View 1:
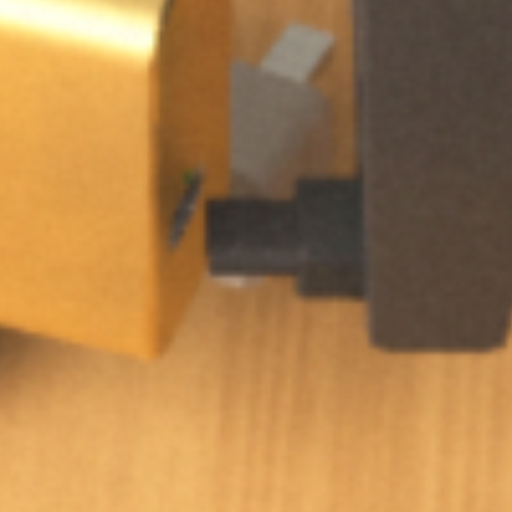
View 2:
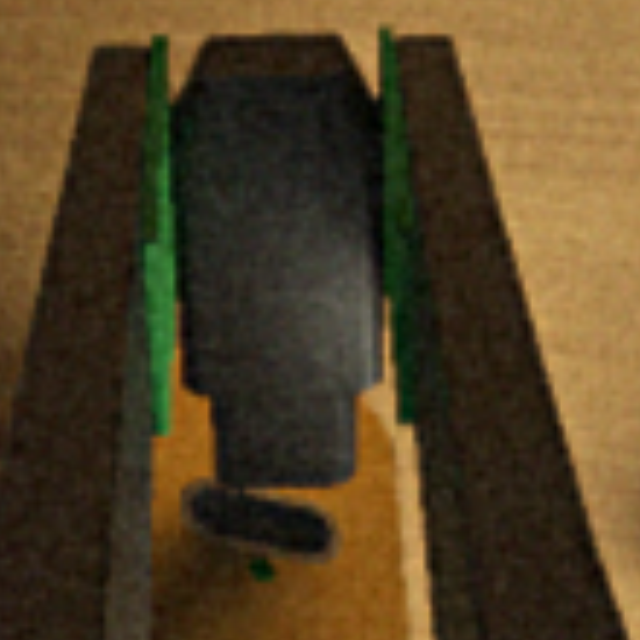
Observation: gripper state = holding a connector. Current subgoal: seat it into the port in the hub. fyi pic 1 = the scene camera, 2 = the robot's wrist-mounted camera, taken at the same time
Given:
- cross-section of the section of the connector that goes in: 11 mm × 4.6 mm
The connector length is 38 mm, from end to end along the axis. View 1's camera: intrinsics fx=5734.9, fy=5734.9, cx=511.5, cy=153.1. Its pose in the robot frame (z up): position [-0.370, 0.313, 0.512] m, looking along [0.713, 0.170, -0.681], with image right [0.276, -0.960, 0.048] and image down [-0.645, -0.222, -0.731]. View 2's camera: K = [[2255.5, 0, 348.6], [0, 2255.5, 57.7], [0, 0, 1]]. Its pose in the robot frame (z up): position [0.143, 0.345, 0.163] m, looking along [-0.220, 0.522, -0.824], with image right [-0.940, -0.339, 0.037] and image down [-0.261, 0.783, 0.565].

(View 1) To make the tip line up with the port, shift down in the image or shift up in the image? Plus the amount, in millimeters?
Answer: Up, 3 mm
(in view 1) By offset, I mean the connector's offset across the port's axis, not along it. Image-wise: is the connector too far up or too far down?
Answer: Too far down
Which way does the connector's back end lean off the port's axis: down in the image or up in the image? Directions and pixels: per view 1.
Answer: Up
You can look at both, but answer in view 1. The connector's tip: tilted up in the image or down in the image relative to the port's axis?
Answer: Down
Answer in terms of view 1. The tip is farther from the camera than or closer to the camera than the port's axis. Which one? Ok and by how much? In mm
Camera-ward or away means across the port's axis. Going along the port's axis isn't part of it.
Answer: Farther, 1 mm
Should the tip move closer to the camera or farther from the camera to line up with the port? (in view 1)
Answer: Closer
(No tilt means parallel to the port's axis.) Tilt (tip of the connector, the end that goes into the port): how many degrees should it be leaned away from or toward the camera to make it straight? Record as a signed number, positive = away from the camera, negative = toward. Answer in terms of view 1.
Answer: 16°
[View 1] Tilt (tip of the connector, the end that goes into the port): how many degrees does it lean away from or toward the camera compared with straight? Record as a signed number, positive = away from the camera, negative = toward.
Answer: -16°
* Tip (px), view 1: (206, 236)
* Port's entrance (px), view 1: (186, 207)
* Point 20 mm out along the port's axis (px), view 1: (346, 245)
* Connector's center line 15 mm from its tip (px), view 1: (332, 238)
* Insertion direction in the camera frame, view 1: [-0.96, -0.22, 0.17]
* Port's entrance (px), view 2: (261, 520)
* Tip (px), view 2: (285, 470)
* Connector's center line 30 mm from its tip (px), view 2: (275, 147)
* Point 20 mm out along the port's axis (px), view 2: (349, 332)
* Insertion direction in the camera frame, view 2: [-0.34, 0.78, 0.52]
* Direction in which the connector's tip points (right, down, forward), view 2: [0.01, 0.85, 0.53]
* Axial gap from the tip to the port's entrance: 3 mm
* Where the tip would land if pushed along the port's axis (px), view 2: (273, 496)
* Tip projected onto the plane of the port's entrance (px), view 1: (183, 230)
